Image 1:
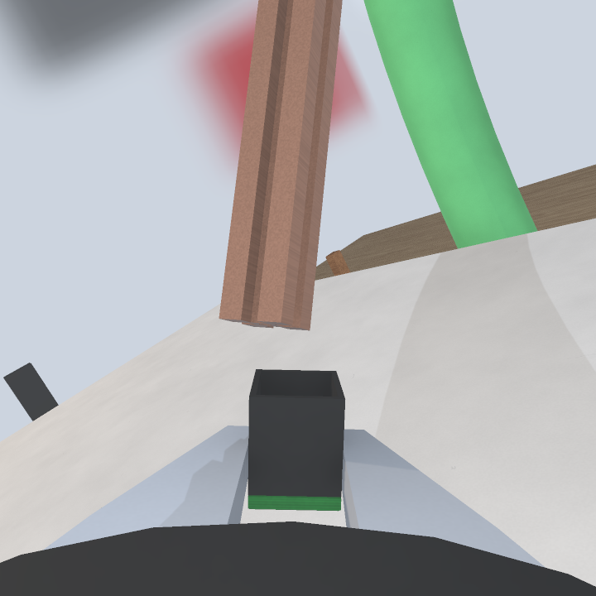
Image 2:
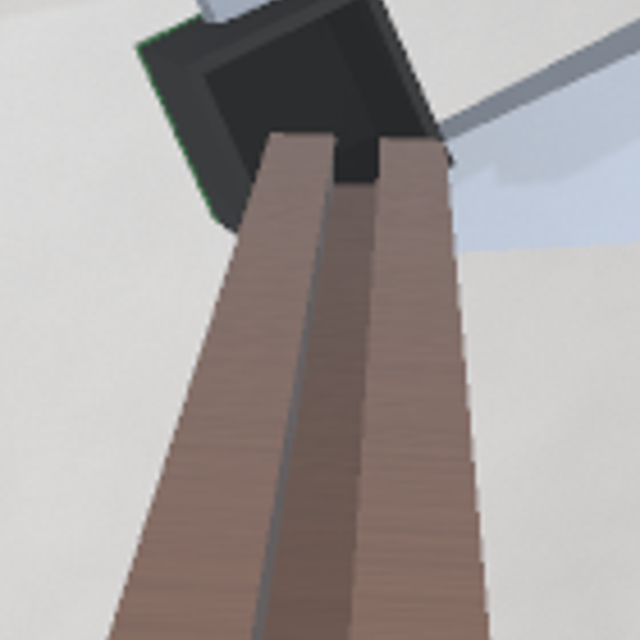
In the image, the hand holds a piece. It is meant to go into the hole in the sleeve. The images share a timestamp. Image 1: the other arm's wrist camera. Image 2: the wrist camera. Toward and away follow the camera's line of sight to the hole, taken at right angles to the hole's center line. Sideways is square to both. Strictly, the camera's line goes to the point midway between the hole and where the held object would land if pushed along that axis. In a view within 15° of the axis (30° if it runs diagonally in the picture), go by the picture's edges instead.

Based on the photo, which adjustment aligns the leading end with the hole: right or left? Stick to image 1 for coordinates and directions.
right
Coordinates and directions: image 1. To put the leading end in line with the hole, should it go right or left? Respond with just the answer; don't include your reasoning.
right
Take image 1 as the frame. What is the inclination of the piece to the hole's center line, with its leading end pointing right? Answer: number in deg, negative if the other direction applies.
-5
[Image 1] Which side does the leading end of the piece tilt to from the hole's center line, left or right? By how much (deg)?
left, 5 degrees
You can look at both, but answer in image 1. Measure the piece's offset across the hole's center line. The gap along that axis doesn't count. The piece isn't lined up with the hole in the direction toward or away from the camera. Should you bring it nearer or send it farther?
Nearer
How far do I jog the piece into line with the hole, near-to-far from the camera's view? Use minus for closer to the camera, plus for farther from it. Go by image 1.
-3.6 mm
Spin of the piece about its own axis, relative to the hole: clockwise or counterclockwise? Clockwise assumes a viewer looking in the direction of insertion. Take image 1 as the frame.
clockwise
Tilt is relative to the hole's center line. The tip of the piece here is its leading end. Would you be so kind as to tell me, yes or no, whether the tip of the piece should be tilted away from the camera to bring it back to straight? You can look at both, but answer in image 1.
Yes
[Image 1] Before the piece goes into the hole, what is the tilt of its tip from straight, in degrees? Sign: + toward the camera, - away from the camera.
+16°
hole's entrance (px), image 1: (296, 382)
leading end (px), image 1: (265, 324)
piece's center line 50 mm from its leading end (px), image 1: (289, 114)
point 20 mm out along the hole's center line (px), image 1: (298, 292)
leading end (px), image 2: (354, 223)
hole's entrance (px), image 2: (321, 116)
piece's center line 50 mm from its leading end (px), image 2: (340, 364)
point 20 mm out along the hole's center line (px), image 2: (382, 142)
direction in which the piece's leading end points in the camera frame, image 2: [0.05, -0.09, 0.99]
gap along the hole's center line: 12.1 mm
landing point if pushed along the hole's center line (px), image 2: (318, 203)
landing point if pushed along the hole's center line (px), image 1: (265, 377)
